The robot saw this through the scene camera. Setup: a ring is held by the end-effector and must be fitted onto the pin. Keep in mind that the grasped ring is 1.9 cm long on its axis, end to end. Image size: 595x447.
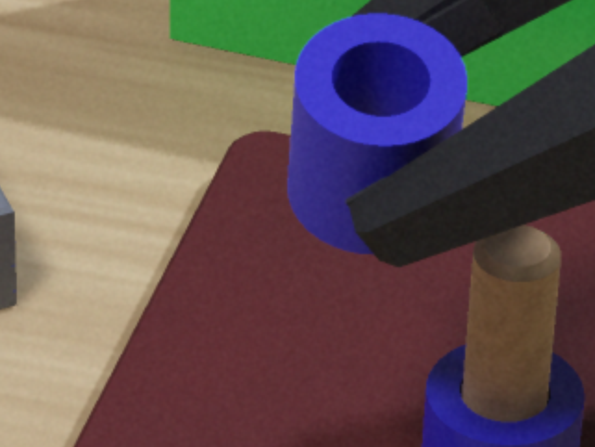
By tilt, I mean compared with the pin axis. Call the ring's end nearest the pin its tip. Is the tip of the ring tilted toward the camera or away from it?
away
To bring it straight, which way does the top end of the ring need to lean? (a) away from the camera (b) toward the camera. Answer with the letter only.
a
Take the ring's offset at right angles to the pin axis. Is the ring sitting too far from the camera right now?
No
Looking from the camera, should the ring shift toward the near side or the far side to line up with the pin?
Far side
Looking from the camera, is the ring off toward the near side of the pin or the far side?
Near side
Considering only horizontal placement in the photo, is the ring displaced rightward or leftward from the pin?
It's displaced leftward.
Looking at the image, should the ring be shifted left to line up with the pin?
No
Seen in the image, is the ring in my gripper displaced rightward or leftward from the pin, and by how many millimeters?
Leftward, 16.6 mm
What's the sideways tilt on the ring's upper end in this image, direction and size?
Right, 2°
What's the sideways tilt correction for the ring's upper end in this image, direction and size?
Left, 2°
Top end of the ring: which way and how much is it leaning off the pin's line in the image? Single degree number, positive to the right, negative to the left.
2°
